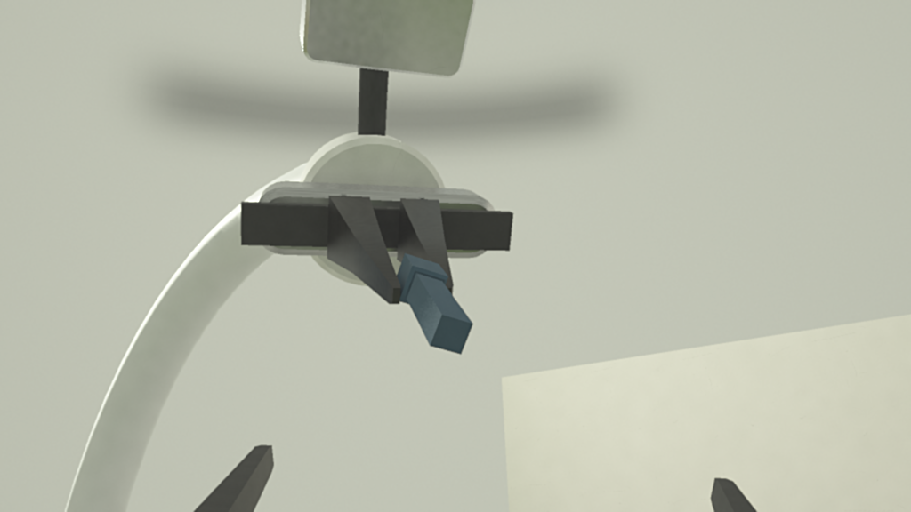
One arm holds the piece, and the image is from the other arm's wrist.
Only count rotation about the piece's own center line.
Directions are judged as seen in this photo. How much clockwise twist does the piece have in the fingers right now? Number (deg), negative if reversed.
17

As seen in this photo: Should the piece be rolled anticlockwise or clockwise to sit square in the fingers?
anticlockwise

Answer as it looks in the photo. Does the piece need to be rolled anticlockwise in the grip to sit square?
yes

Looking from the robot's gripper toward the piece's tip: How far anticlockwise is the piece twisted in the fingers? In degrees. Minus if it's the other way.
17
